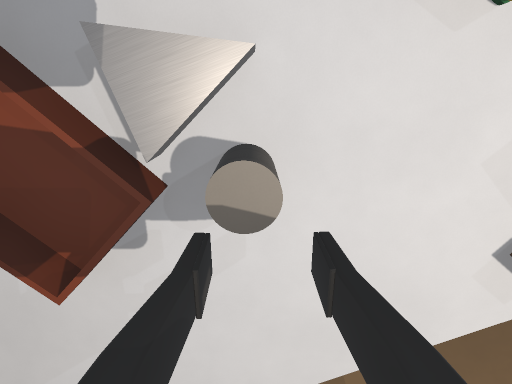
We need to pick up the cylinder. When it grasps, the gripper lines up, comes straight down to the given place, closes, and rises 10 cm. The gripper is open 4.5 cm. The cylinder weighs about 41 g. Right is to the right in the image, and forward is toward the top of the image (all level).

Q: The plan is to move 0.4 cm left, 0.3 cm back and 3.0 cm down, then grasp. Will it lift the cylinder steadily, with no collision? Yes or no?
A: No

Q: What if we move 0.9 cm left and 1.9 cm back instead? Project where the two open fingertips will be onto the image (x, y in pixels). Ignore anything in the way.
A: [195, 289] and [291, 288]

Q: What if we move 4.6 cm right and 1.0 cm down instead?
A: [311, 242] and [404, 241]

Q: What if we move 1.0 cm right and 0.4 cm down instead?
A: [234, 248] and [331, 247]

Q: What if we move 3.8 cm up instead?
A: [194, 313] and [334, 312]

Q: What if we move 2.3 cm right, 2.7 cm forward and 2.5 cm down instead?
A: [261, 179] and [351, 178]
